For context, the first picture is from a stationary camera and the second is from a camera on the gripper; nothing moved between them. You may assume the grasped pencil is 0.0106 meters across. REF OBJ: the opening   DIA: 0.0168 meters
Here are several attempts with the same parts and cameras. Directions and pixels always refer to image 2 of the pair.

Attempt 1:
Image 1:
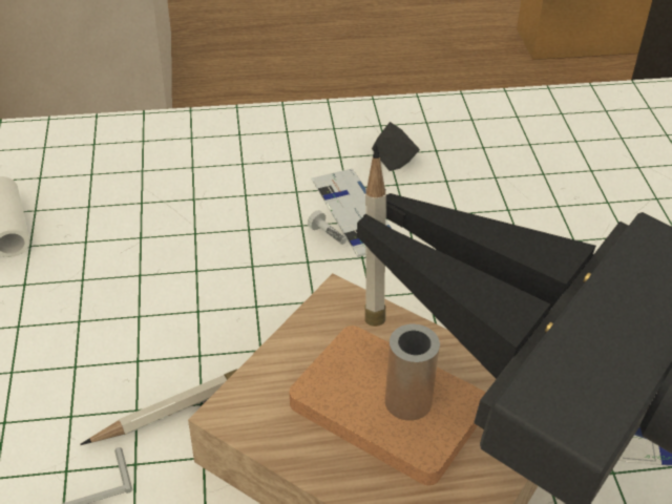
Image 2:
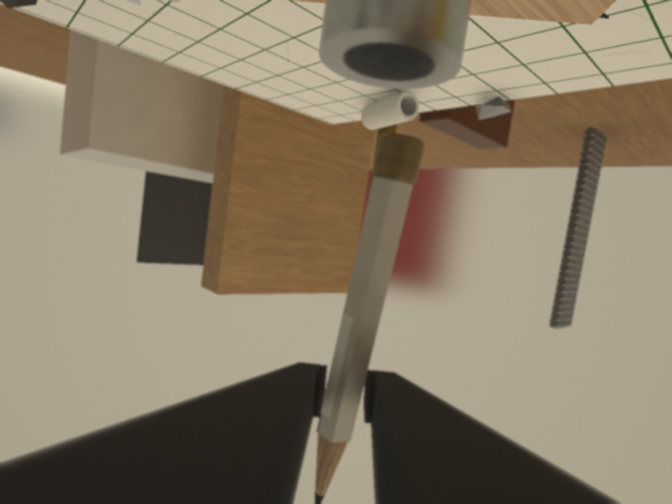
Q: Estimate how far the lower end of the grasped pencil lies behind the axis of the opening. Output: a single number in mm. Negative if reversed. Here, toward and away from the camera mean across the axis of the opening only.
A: 20.7
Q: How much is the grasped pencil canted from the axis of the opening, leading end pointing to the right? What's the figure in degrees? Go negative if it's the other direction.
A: 5

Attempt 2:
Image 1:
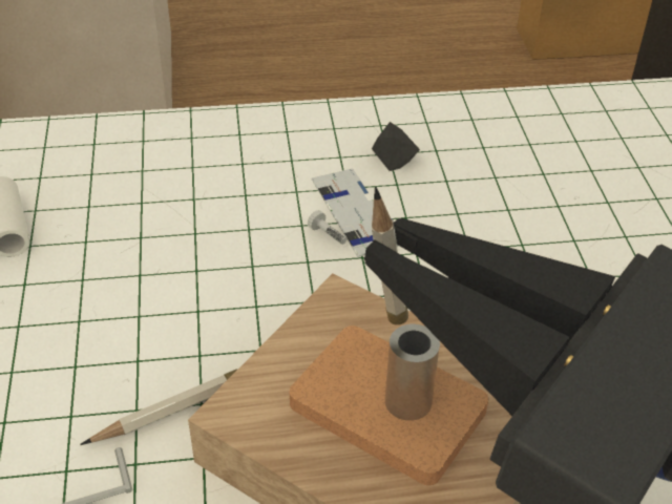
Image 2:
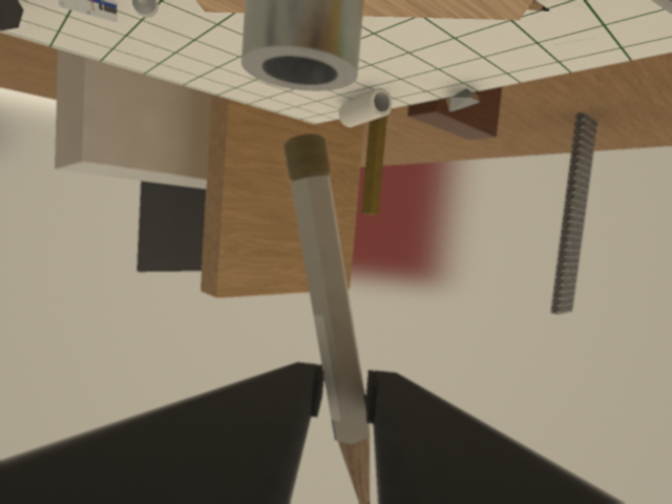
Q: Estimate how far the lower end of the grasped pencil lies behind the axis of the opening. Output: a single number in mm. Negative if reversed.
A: 10.5
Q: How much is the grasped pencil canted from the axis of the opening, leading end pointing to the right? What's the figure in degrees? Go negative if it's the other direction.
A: -14

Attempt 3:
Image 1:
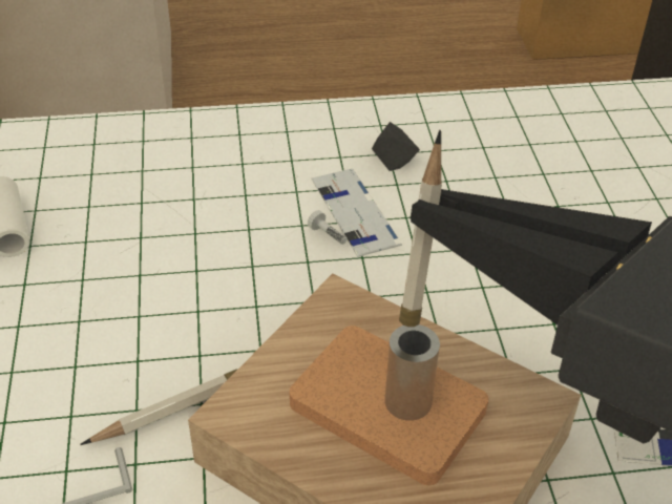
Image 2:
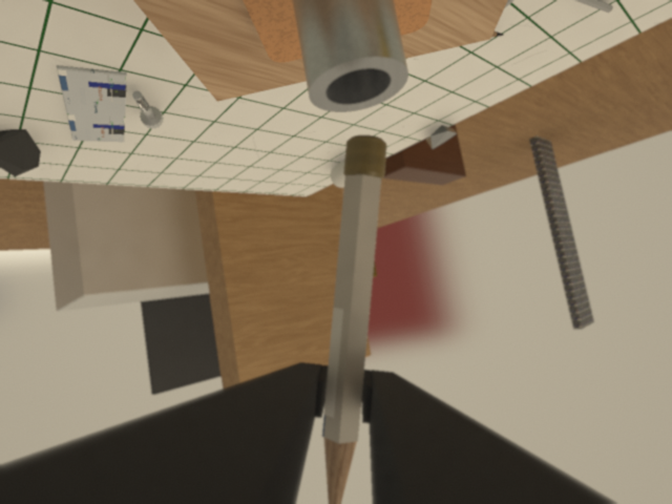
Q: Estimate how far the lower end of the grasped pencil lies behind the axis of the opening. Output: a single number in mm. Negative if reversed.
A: 4.2
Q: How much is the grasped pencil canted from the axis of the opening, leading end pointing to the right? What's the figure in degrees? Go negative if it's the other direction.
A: 16

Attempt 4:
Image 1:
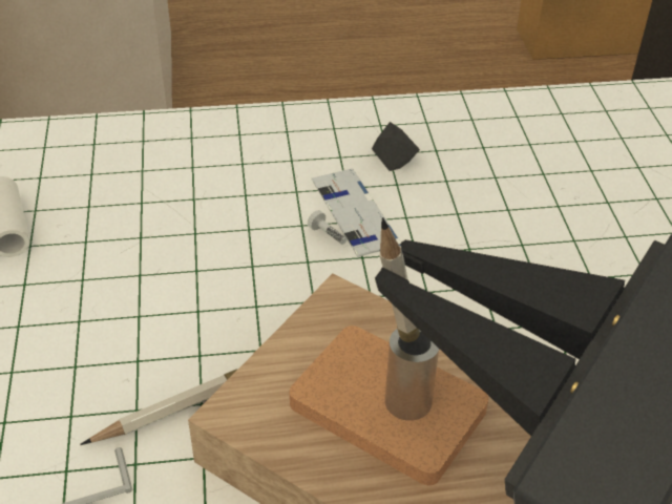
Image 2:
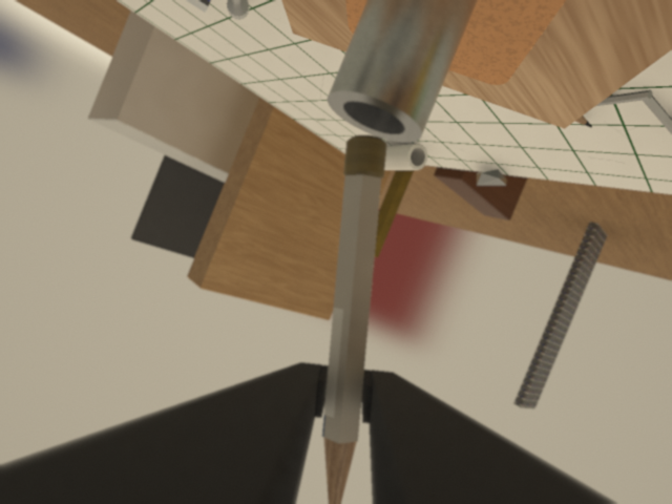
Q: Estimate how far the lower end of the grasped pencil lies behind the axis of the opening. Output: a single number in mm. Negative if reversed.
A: 3.4
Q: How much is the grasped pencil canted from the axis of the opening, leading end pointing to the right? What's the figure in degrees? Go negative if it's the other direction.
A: -17

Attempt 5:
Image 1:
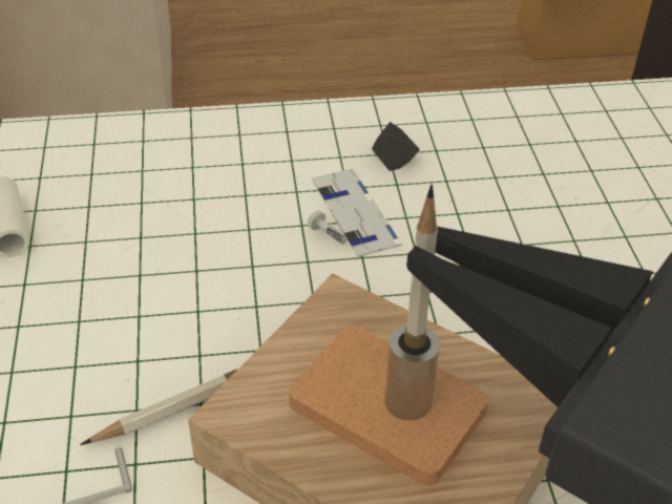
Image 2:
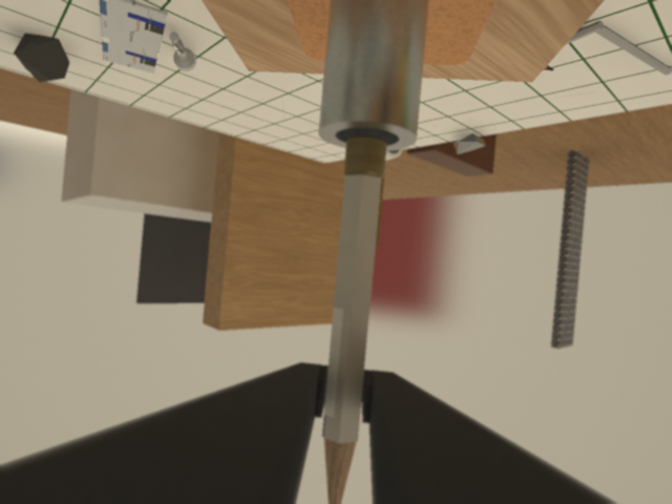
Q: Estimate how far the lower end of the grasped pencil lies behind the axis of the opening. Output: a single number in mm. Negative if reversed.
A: 0.0
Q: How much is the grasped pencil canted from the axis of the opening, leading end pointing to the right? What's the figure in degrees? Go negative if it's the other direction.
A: 0

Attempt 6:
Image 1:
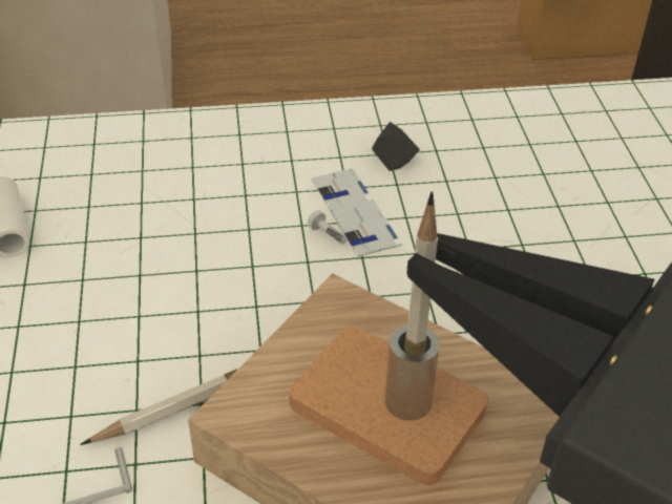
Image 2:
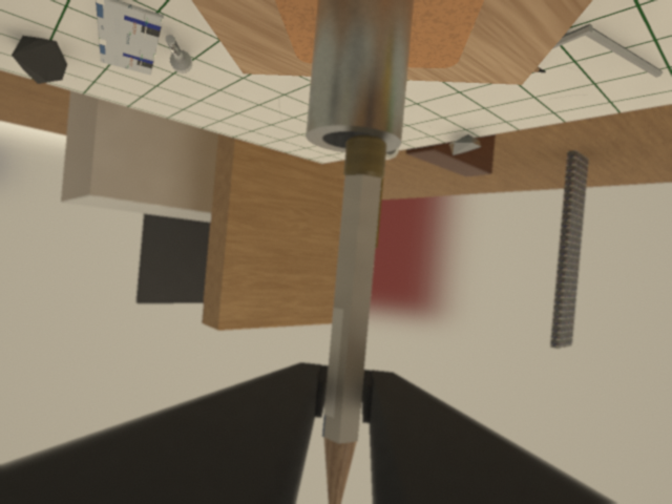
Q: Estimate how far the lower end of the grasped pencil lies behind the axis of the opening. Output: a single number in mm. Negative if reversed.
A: -2.6
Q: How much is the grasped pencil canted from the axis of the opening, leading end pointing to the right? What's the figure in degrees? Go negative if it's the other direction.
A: 0
